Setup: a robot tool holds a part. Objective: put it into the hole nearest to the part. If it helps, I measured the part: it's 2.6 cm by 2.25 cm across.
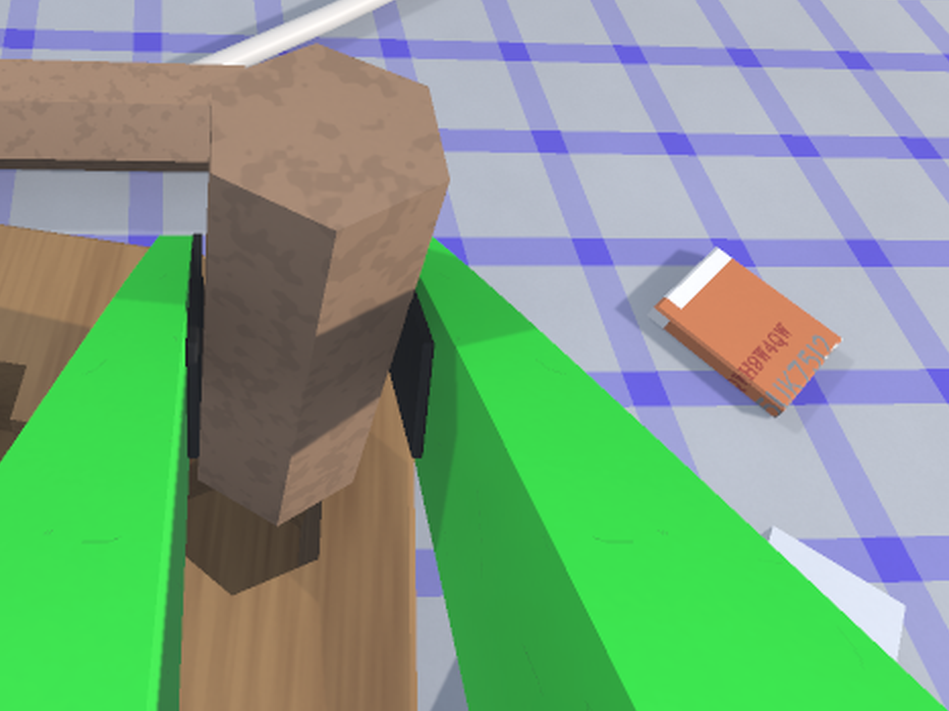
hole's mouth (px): (243, 498)
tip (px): (273, 438)
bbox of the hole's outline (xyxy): [159, 417, 323, 591]
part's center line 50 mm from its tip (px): (308, 228)
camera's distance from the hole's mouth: 14.3 cm
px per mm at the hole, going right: 6.9
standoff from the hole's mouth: 2.5 mm
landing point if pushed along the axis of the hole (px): (271, 445)
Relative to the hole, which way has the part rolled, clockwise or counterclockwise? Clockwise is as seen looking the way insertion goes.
counterclockwise
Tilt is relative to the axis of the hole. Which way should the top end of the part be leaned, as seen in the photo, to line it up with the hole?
Right
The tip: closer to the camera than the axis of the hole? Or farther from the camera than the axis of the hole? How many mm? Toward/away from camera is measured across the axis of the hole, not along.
farther, 9.1 mm
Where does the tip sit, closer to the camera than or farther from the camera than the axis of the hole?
farther
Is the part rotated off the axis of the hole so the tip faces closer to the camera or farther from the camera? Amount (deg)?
closer, 1 degree
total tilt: 3 degrees
